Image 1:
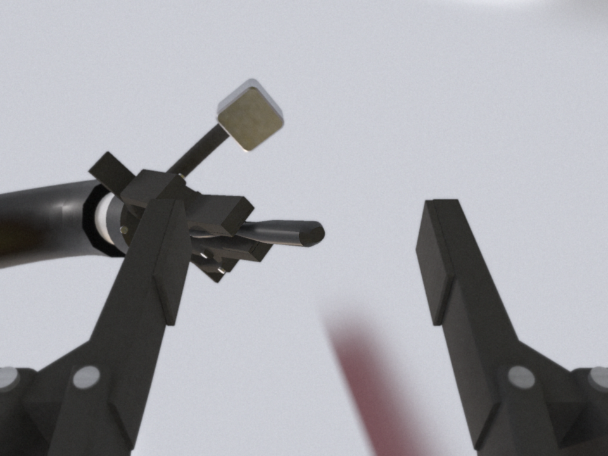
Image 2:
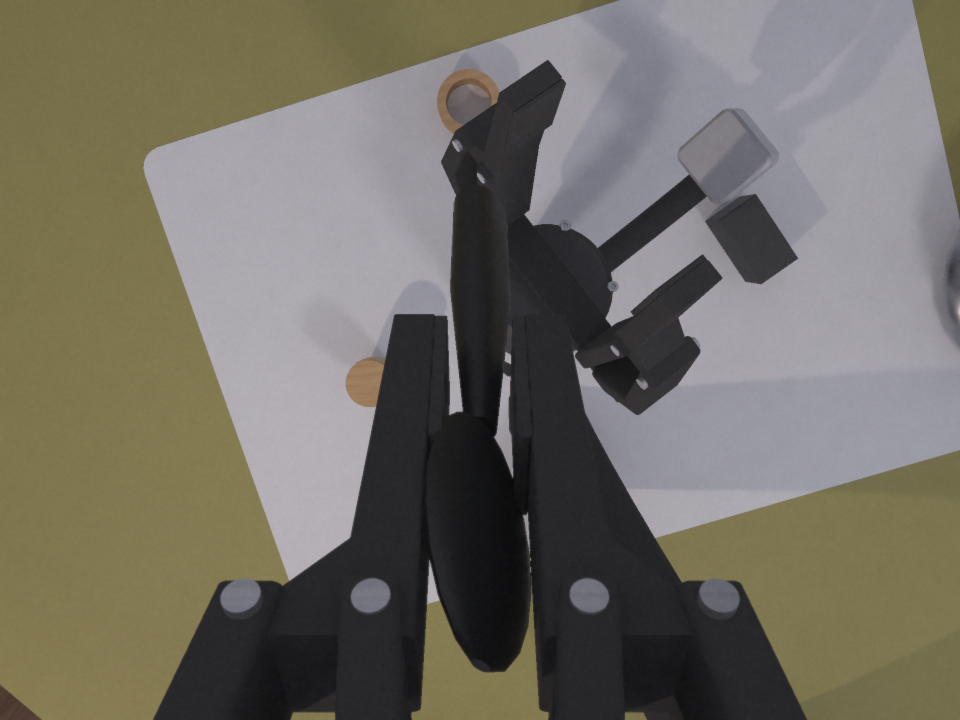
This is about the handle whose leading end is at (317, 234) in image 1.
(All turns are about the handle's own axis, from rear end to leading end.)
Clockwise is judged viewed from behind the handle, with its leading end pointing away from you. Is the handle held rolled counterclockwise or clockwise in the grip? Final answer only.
Counterclockwise
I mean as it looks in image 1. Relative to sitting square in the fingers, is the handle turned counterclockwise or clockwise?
Clockwise
